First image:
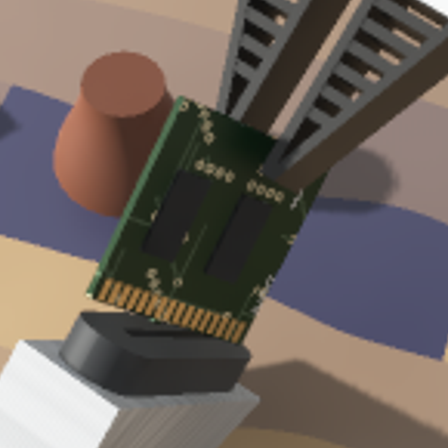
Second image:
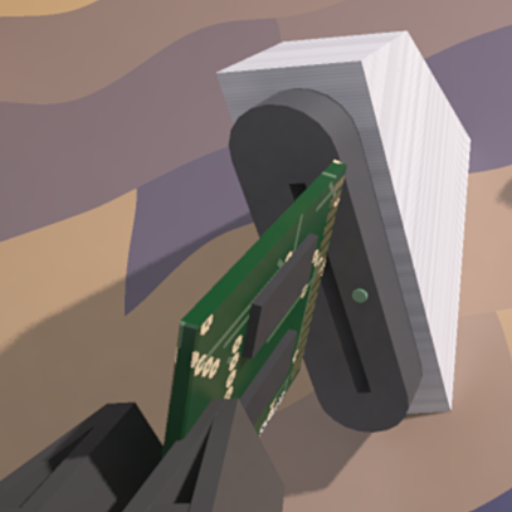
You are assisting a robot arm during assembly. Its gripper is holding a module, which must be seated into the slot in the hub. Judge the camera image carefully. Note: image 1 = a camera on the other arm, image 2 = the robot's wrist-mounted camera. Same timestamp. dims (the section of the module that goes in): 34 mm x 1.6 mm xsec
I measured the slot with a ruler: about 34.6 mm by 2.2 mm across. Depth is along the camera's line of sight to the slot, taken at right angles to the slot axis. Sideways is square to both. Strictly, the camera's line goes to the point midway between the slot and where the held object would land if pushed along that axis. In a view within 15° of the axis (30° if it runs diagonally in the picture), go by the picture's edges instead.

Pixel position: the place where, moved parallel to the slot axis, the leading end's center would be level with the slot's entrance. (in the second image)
(323, 264)
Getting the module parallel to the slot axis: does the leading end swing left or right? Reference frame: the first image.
left
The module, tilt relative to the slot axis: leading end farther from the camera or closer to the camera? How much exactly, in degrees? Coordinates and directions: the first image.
1 degree closer
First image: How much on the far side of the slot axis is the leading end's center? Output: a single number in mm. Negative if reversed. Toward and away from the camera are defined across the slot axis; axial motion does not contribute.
-4.8
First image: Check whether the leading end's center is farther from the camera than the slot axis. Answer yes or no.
no
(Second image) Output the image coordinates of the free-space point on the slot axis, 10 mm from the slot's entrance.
(300, 340)
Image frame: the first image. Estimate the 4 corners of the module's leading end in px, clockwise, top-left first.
(84, 295), (235, 341), (240, 345), (89, 299)
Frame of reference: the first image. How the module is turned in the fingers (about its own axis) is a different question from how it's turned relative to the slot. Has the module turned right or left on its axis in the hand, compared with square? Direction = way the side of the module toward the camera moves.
left
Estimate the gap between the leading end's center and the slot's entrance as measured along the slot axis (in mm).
2.3
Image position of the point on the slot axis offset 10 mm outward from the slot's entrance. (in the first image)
(201, 282)
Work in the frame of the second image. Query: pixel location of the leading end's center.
(316, 272)
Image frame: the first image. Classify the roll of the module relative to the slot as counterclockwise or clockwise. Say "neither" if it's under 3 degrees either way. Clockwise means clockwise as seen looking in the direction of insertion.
clockwise
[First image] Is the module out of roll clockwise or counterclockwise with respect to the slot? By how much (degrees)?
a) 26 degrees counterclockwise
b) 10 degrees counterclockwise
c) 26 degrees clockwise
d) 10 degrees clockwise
c
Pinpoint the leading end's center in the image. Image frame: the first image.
(165, 321)
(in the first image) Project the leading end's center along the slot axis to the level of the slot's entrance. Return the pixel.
(159, 333)
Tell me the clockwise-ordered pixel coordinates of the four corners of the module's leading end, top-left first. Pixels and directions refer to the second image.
(335, 159), (348, 163), (300, 370), (288, 367)
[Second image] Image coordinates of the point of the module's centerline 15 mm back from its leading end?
(265, 341)
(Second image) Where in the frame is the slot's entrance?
(333, 296)
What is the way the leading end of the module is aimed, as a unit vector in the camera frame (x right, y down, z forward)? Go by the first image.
[-0.44, 0.85, 0.28]
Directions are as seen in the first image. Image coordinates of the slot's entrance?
(172, 334)
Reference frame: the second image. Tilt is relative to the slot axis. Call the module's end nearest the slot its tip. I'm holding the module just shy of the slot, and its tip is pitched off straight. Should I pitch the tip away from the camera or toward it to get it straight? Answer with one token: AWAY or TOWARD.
TOWARD
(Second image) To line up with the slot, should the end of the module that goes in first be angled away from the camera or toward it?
toward
